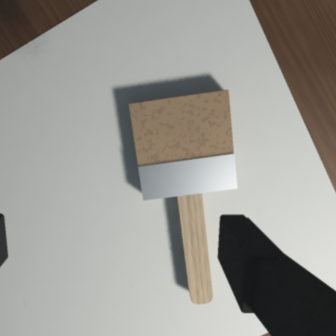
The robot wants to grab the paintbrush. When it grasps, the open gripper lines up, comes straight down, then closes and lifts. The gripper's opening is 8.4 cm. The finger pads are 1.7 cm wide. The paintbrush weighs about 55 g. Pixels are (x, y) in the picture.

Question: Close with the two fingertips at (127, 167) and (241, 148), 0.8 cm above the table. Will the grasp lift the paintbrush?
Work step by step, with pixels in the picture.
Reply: Way in: clear.
The fingers overlap it by 0.5 cm from their tips.
Width at the pads: 6.8 cm
Once gripped, the pads press on it head-on.
Weight: about 55 g
Center of mass: (187, 179), 1.7 cm horizontally from the middle of where it's gripped
The pads can hold that.
Answer: Yes
